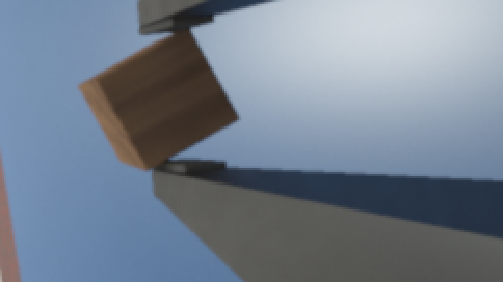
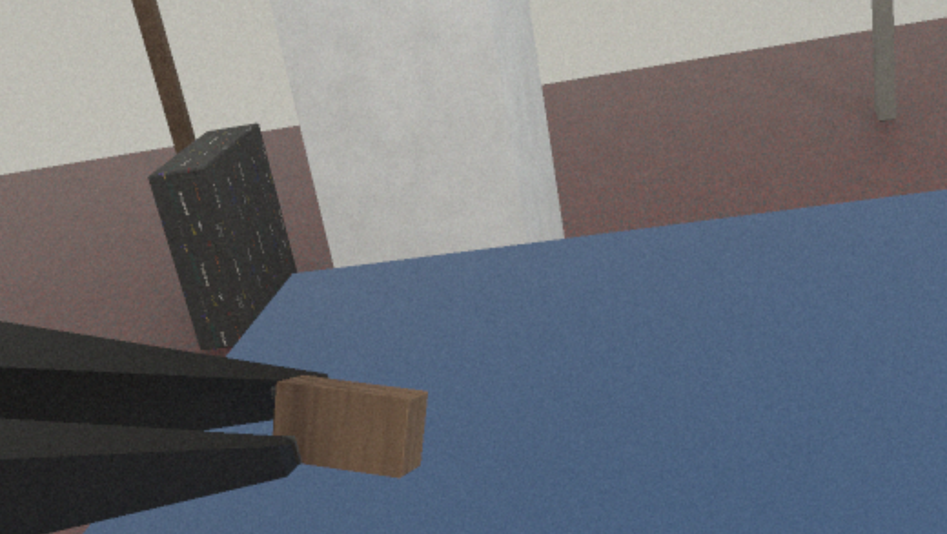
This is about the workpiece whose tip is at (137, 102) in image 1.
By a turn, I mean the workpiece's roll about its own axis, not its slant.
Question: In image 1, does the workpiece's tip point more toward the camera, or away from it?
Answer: away

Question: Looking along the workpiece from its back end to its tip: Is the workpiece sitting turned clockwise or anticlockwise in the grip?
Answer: anticlockwise
